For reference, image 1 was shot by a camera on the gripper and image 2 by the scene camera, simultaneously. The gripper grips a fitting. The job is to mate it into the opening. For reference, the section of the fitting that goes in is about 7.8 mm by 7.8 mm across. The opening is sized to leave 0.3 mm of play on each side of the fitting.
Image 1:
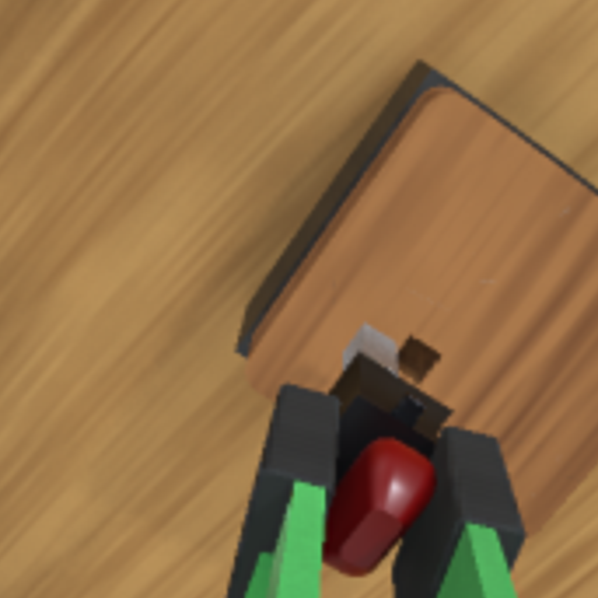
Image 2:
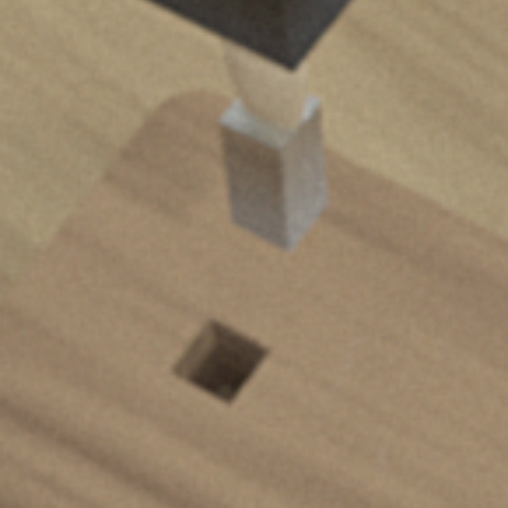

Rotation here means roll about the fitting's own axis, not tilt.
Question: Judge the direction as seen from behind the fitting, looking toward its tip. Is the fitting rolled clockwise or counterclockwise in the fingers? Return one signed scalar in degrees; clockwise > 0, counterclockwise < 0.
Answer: +18.2
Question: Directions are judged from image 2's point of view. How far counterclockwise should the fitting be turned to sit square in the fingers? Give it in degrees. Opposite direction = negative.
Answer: +18.2
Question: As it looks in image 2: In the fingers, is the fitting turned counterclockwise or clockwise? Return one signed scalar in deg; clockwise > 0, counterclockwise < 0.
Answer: +18.2
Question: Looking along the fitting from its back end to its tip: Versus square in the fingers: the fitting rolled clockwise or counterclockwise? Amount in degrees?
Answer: Clockwise, 18.2 deg
